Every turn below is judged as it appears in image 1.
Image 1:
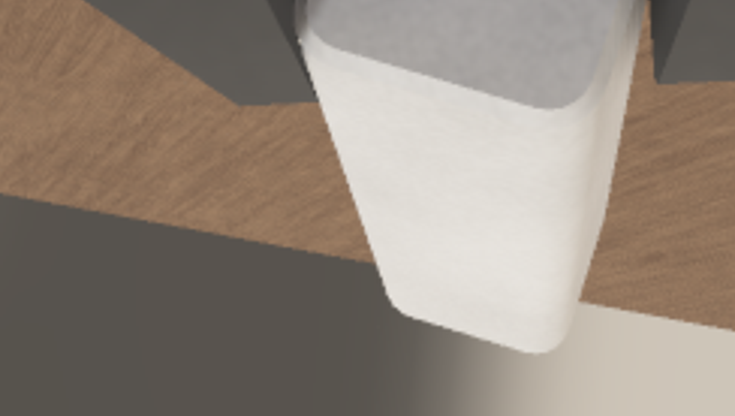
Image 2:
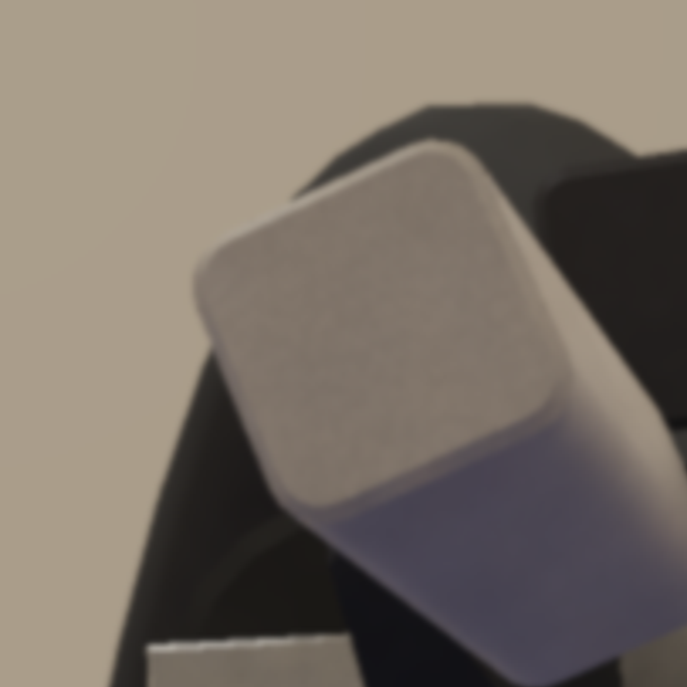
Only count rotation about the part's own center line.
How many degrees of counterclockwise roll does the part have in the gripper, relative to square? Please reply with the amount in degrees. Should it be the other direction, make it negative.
-21
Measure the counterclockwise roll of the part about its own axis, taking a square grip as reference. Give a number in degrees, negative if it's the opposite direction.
-21
